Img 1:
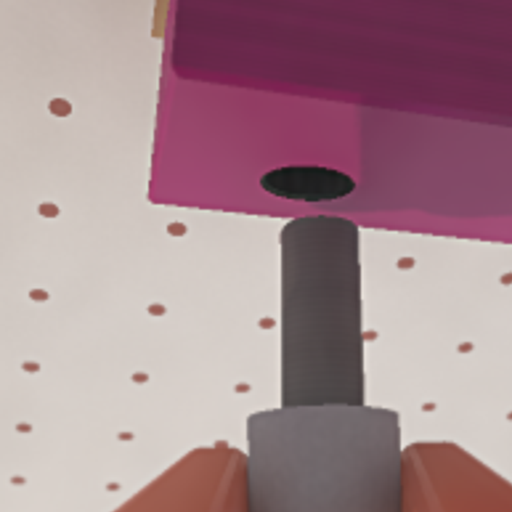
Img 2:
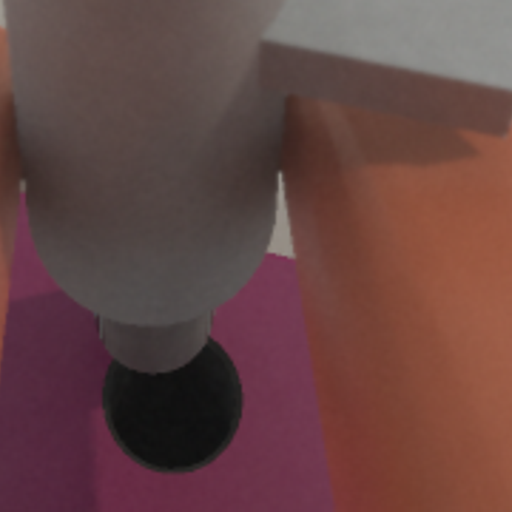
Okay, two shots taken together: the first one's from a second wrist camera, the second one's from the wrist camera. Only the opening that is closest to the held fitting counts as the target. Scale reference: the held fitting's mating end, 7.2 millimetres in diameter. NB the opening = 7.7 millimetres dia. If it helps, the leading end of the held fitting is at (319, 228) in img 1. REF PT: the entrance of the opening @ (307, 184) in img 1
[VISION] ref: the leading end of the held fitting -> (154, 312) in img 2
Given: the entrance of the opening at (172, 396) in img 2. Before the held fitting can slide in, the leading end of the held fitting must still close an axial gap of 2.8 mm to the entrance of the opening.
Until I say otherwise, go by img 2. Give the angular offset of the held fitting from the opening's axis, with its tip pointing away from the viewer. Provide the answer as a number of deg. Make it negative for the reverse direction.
2

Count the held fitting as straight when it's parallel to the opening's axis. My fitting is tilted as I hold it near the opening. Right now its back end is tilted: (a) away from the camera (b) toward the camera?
b

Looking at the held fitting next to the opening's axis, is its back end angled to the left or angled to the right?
left

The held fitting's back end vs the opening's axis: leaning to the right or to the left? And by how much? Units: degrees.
left, 3°

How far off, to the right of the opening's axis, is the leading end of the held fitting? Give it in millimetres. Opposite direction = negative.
-1.8

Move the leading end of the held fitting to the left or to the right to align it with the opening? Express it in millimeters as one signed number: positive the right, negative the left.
1.8

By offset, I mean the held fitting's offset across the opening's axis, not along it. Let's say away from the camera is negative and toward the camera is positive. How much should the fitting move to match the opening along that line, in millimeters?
+3.7 mm
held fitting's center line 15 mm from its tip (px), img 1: (322, 391)
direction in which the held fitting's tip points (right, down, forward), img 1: [-0.03, -0.94, 0.34]
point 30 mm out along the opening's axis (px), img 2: (207, 176)
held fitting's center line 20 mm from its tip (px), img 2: (151, 173)
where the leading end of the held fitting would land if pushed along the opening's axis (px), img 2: (152, 329)
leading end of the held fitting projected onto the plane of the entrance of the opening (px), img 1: (320, 200)
